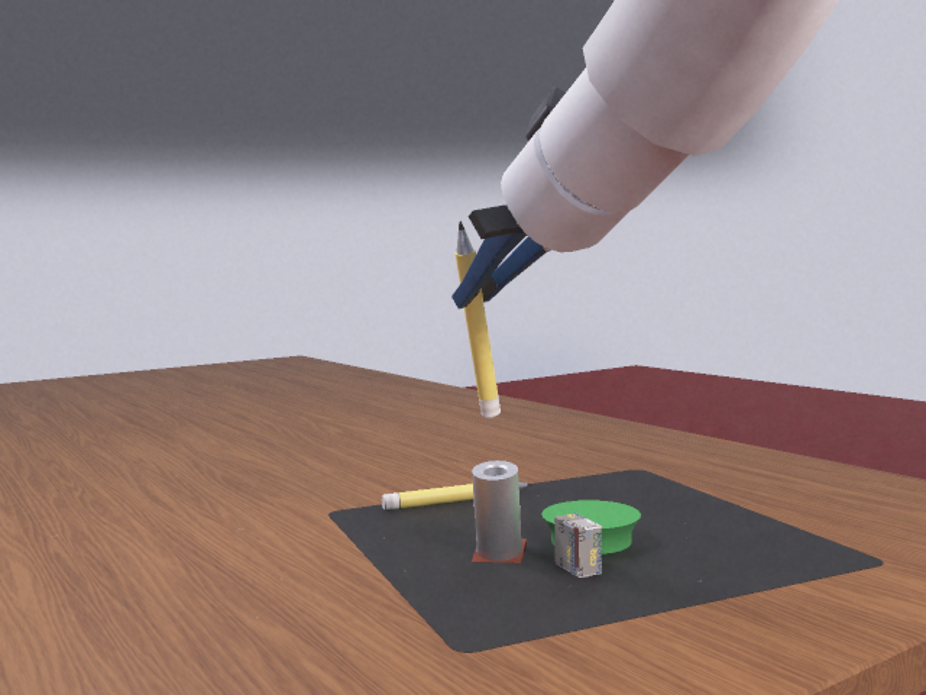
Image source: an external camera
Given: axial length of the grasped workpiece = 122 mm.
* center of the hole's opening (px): (494, 470)
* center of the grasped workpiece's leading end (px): (491, 414)
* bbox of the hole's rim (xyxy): [482, 465, 507, 475]
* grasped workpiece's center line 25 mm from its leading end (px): (485, 377)
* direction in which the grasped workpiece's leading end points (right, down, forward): [0.15, 0.92, 0.37]
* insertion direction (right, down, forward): [0.06, 0.96, 0.28]
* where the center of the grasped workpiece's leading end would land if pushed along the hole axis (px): (494, 467)
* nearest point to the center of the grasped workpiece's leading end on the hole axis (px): (492, 416)

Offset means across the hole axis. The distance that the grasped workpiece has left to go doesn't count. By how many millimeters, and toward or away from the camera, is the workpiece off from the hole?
4 mm away from the camera.

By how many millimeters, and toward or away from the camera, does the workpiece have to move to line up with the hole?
4 mm toward the camera.

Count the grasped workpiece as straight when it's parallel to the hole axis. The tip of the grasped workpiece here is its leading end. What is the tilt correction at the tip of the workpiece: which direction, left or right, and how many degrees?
Left, 5°

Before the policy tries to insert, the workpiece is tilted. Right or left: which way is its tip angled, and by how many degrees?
Right, 5 degrees

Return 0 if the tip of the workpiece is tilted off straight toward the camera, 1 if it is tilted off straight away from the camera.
1

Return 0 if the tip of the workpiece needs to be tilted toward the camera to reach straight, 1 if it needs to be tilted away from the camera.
0
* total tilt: 8°
